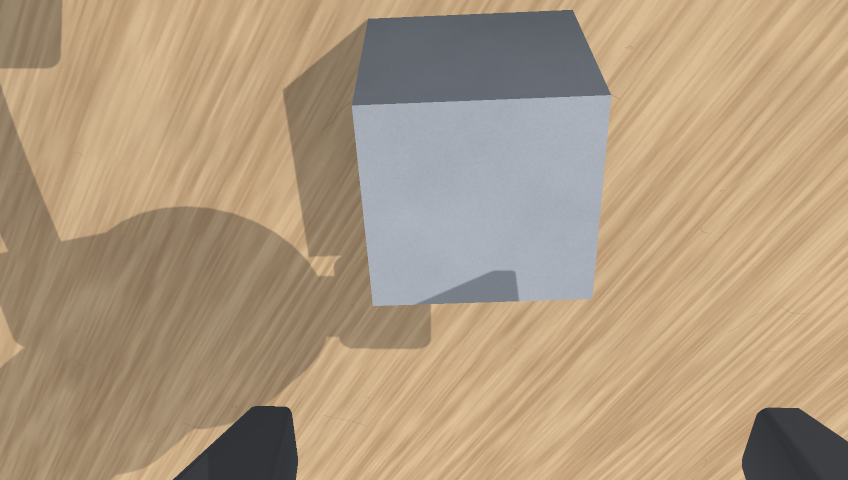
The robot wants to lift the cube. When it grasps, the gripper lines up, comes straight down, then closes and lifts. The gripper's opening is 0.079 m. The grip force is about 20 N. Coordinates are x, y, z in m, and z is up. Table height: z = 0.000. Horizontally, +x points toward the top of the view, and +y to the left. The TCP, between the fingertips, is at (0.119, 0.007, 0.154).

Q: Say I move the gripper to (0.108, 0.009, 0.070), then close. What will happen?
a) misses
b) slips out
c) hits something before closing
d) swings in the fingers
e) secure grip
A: a

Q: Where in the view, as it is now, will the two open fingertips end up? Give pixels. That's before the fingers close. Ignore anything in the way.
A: (335, 223) and (628, 223)
